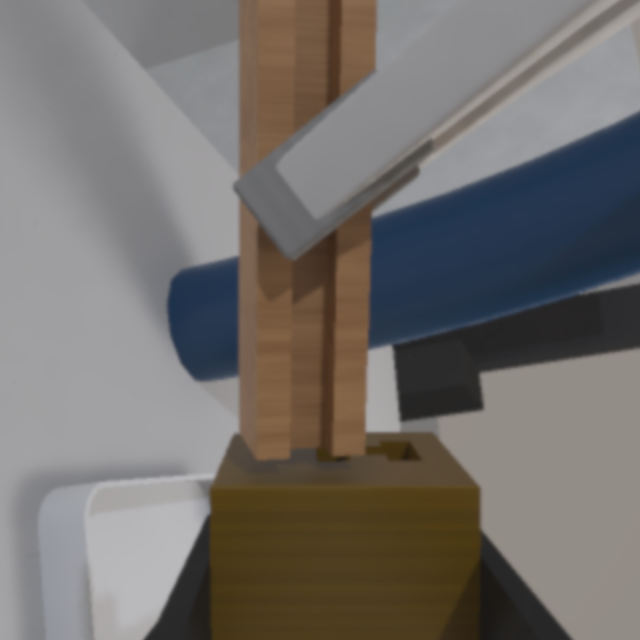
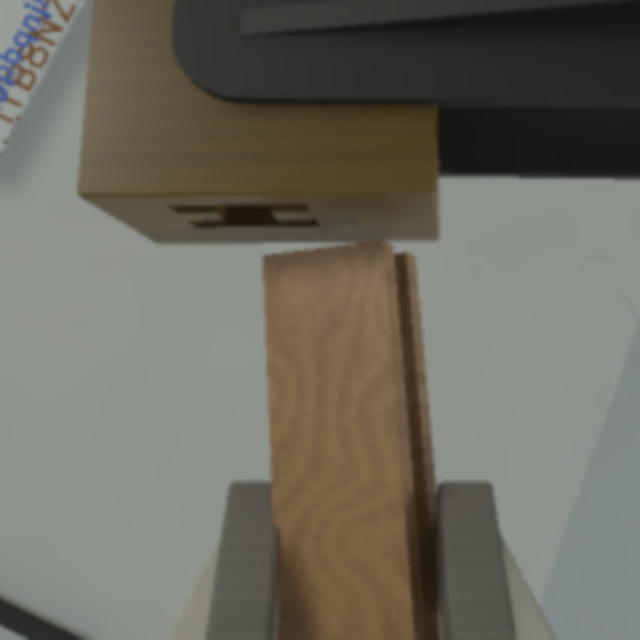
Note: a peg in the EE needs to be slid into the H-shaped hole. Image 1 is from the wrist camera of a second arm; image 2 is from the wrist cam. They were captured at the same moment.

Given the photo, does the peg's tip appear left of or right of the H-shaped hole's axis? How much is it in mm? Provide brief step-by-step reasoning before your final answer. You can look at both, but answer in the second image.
Tip at (341, 256), H-shaped hole at (247, 216)
Gap along the axis ≈ 3.4 mm
Pushed straight in, it lands at (341, 229)
Its miss has a component of 94.5 px right
Scale that way ≈ 8.03 px/mm
Offset = 94.5 / 8.03 = 11.8 mm
=> 11.8 mm right
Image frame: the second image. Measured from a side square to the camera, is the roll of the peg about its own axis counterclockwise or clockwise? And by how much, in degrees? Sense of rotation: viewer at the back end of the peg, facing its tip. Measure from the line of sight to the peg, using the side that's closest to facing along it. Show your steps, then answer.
Across its tip, its midline runs from (284, 263) to (399, 248)
Square to the camera, that would run from (280, 260) to (402, 251)
So it's rolled about 18° counterclockwise
=> 18 deg counterclockwise
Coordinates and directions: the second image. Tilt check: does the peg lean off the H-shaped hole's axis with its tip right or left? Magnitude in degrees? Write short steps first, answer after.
Tip at (341, 256)
30 mm back along its center line: (358, 512)
If it were straight, that would be at (340, 512)
The difference has a component of 18.1 px right
At about 8.43 px/mm, that's 18.1 / 8.43 = 2.1 mm
Its back end leans asin(2.1 / 30) = 4° that way, so its tip points left
=> 4 deg left
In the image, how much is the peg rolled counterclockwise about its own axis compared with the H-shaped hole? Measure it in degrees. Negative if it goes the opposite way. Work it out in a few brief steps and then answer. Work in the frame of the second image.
Across its tip, its midline runs from (284, 263) to (399, 248)
Matched to the H-shaped hole, that would run from (281, 261) to (402, 250)
So it's rolled about 13° counterclockwise
=> +13
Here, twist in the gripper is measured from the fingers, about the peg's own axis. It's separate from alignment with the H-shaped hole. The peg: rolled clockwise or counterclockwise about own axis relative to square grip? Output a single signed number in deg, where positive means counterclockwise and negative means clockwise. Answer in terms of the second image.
+17
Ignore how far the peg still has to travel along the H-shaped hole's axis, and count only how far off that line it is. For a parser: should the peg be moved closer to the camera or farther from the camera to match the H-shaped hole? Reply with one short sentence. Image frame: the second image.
It should be moved closer to the camera.
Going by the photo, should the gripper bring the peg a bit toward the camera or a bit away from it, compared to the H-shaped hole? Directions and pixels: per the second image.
A bit toward the camera, 9.2 mm.
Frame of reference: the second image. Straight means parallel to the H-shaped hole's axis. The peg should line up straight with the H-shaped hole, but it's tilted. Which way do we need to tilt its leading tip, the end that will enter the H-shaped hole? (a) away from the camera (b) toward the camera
b
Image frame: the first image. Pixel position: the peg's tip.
(299, 442)
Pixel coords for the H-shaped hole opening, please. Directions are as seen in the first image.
(365, 450)
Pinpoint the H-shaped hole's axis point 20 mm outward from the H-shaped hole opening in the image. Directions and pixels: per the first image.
(366, 326)
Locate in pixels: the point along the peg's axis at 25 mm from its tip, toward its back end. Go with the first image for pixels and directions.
(301, 273)
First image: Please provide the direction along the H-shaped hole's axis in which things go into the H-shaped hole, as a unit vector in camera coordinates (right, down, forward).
[0.01, 1.00, 0.10]
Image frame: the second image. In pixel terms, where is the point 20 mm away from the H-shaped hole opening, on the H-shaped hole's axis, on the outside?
(241, 391)
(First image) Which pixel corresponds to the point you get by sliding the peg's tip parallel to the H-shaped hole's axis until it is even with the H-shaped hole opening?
(299, 465)
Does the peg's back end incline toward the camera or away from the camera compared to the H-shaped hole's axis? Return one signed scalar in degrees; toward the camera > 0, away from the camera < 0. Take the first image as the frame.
+4
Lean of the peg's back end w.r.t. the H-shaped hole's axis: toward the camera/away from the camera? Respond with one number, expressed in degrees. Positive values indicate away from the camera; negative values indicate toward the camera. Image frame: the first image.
-4
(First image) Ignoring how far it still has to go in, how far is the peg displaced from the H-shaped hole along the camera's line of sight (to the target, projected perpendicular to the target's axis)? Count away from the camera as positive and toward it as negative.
-10.9 mm
